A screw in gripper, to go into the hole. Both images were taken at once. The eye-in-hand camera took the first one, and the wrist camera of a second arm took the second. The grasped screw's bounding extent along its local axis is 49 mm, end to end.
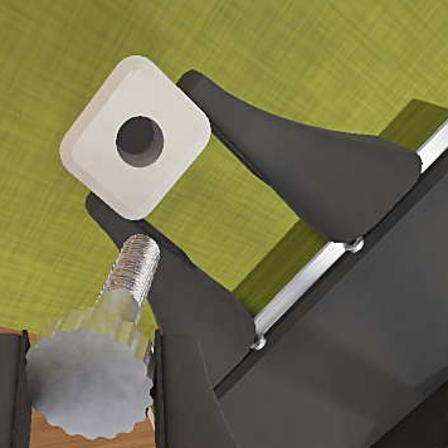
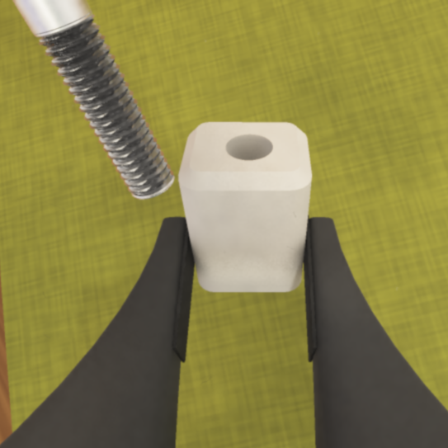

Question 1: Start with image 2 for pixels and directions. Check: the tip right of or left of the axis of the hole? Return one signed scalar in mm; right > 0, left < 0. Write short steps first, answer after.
Tip at (153, 185), hole at (249, 146)
Gap along the axis ≈ 1.1 mm
Pushed straight in, it lands at (154, 190)
Its miss has a component of 99.0 px left
Scale that way ≈ 5.51 px/mm
Offset = 99.0 / 5.51 = 18.0 mm
So: -18.0

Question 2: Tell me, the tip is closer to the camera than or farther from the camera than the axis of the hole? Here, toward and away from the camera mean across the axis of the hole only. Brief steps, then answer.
Tip at (153, 185), hole at (249, 146)
Gap along the axis ≈ 1.1 mm
Pushed straight in, it lands at (154, 190)
Its miss has a component of 34.3 px closer to the camera
Scale that way ≈ 3.17 px/mm
Offset = 34.3 / 3.17 = 10.8 mm
So: Closer

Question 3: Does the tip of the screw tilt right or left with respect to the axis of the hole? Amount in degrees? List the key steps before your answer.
Tip at (153, 185)
20 mm back along its center line: (87, 66)
If it were straight, that would be at (122, 64)
The difference has a component of 37.9 px left
At about 7.75 px/mm, that's 37.9 / 7.75 = 4.9 mm
Its back end leans asin(4.9 / 20) = 14° that way, so its tip points right
So: Right, 14 degrees

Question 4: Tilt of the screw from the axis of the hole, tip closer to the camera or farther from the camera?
Closer

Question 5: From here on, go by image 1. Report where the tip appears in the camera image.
(141, 252)

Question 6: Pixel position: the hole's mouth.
(140, 142)

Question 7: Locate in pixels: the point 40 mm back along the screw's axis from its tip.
(100, 353)

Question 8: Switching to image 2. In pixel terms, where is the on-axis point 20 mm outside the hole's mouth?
(245, 36)

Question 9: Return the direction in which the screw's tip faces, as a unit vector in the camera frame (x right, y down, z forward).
[0.25, 0.69, 0.68]

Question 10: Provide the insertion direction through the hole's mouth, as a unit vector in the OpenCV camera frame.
[-0.01, 0.68, 0.73]

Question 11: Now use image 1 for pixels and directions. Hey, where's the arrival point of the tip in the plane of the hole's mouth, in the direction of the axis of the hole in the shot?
(141, 250)

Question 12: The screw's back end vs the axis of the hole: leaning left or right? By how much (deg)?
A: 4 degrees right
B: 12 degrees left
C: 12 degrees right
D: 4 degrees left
B

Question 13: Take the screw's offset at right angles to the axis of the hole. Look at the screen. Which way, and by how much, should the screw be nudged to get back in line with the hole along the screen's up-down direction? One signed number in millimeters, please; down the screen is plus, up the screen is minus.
-21.0 mm

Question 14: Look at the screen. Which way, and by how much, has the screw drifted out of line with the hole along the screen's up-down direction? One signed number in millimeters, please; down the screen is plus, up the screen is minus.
+21.0 mm
